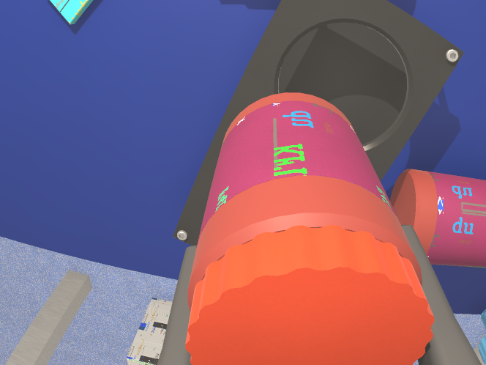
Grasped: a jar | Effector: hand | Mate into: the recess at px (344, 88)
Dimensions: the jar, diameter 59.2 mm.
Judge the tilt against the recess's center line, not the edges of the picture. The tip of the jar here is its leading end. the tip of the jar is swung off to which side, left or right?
left
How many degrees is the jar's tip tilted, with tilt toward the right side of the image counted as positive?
-5°
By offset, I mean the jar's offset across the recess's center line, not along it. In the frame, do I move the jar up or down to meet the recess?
up
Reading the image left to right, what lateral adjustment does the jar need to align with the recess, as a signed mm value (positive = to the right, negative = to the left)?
+27 mm
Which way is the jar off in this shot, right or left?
It's off to the left.
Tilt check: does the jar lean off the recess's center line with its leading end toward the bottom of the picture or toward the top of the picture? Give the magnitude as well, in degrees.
5 degrees up
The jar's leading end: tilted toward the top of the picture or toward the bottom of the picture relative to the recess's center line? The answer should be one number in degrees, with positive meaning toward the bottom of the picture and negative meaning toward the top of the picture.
-5
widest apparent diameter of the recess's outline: 132 px
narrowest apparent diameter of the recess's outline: 127 px
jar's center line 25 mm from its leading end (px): (293, 187)
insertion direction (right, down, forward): [0.00, -0.47, 0.88]
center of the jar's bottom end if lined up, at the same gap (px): (354, 108)
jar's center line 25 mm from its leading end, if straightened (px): (287, 182)
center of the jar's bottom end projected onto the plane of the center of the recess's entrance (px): (293, 128)
